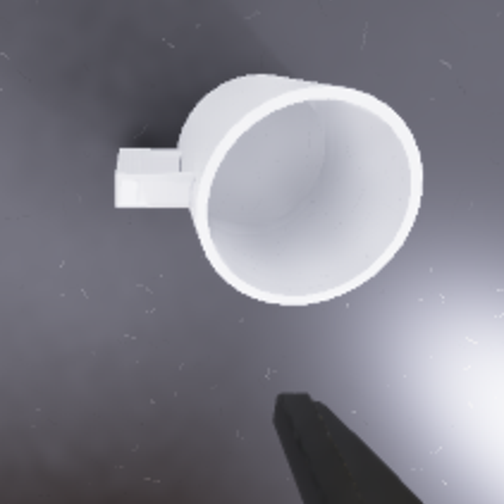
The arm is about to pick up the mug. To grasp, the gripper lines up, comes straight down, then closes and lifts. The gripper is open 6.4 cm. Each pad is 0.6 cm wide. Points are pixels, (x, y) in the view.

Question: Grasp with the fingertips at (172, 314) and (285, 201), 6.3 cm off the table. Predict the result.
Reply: It's held firmly, and lifts cleanly.
